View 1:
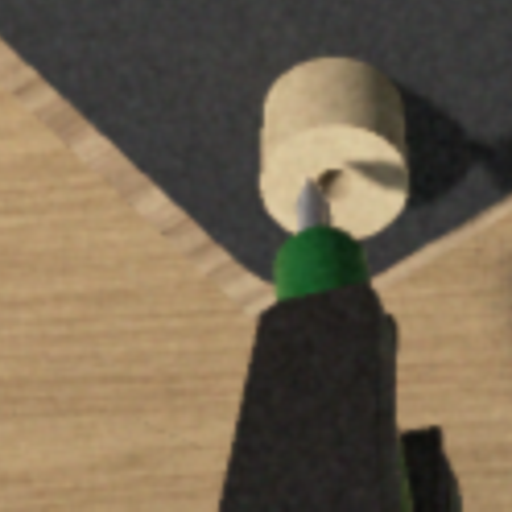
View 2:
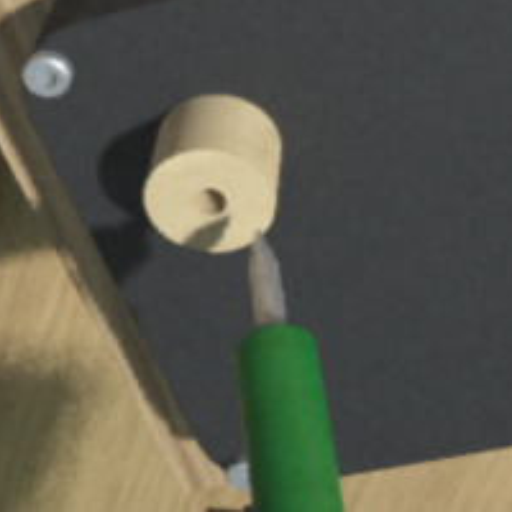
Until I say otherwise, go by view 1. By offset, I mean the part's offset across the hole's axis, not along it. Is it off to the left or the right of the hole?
left
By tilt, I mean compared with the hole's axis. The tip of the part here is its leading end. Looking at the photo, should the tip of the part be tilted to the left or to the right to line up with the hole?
To the right.
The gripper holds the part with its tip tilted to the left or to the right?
The tip is tilted to the left.
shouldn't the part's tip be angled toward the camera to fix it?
yes
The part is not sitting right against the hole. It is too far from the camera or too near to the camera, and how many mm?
Too near to the camera, by 5.6 mm.
